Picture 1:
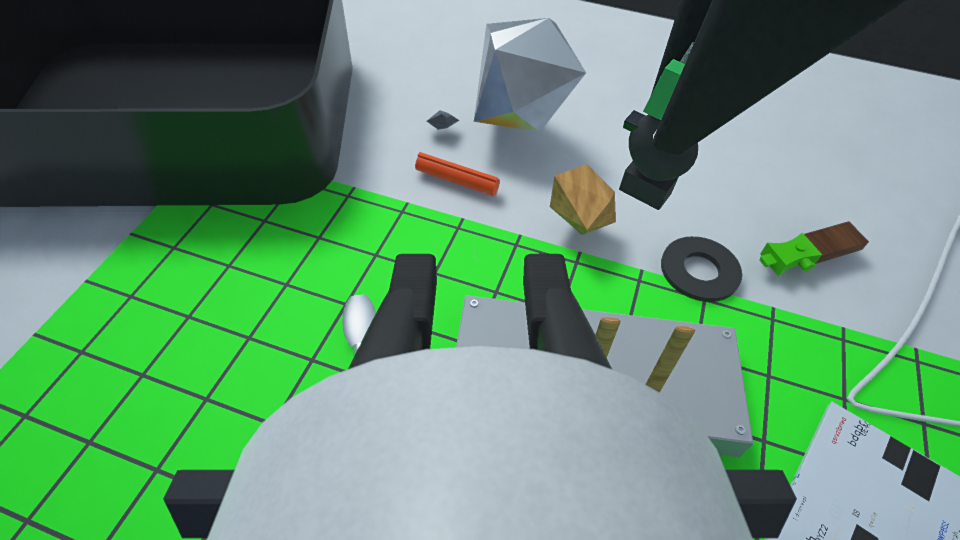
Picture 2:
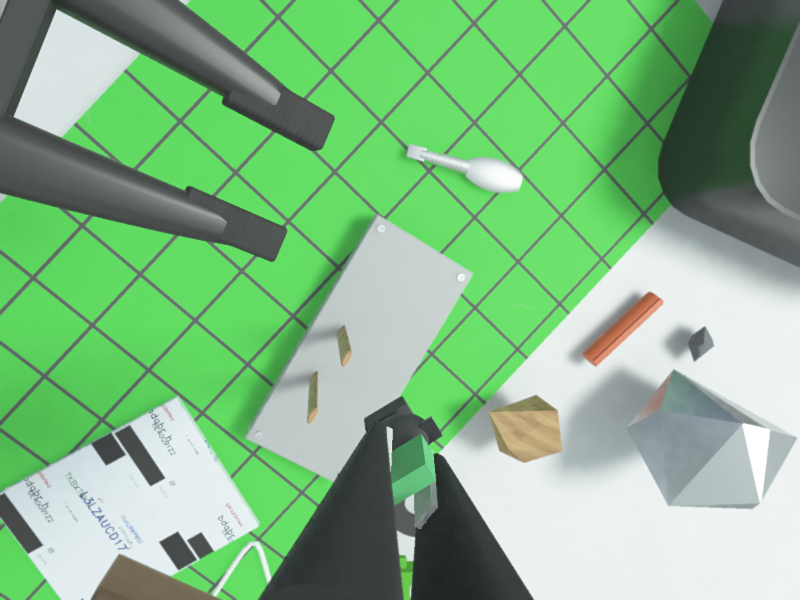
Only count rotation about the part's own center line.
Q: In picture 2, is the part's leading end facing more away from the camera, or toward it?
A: Away
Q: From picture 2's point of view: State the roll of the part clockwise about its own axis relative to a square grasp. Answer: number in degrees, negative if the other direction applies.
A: 28.7
